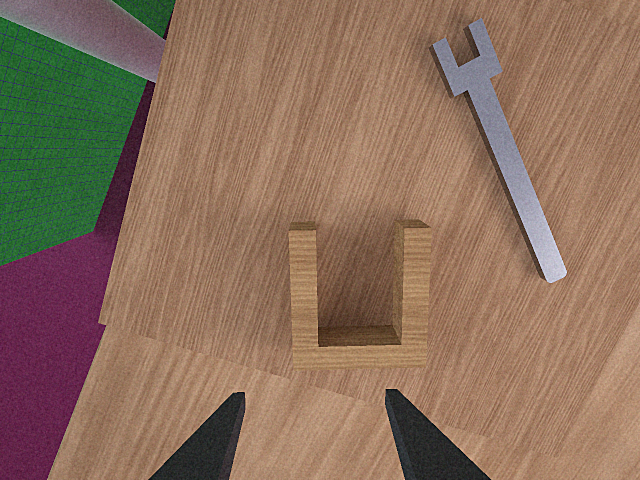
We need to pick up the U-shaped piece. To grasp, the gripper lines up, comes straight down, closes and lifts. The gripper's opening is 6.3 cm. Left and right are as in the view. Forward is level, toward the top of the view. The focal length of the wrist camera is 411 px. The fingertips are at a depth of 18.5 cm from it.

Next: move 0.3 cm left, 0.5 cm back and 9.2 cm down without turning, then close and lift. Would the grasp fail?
Yes
